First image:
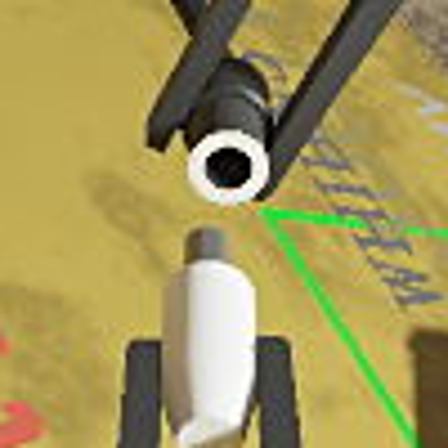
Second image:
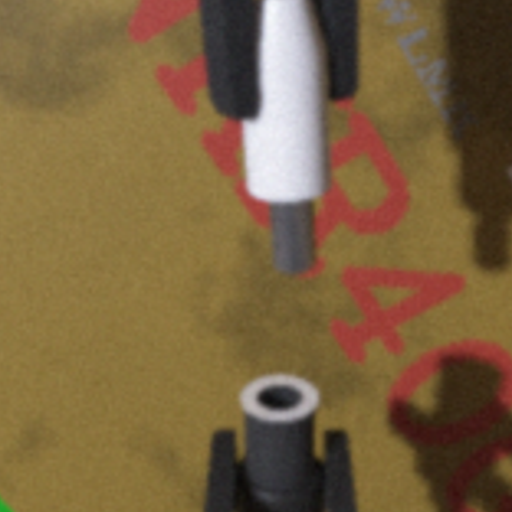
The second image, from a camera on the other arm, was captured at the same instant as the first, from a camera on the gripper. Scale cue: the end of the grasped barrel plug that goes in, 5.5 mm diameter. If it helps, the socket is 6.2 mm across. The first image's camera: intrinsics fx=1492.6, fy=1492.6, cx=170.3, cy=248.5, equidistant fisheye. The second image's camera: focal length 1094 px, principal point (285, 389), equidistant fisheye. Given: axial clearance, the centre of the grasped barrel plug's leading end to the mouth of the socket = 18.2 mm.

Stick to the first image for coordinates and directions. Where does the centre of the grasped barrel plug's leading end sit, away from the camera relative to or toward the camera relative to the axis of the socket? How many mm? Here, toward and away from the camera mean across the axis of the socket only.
Away, 1 mm

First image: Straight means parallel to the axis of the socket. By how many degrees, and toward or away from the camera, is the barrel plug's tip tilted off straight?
5.9 degrees, toward the camera.

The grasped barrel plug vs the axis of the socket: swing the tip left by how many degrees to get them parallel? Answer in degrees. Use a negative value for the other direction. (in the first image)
0.0
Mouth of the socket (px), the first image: (228, 168)
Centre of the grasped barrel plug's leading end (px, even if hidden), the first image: (207, 242)
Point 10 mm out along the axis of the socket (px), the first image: (229, 203)
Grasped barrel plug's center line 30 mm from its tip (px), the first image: (209, 411)
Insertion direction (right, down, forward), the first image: [0.02, -0.48, 0.88]
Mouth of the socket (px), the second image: (279, 397)
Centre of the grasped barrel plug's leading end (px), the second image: (295, 269)
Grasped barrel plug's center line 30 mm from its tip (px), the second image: (281, 32)
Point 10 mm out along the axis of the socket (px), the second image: (279, 333)
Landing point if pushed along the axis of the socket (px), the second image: (295, 388)
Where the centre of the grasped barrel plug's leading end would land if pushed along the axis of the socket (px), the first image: (206, 174)

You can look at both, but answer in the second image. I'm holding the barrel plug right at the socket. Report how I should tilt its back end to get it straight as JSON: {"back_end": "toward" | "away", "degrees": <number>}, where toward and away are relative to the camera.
{"back_end": "toward", "degrees": 5.1}

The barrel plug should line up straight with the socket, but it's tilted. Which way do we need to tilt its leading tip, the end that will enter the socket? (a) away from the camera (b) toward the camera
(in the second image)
a
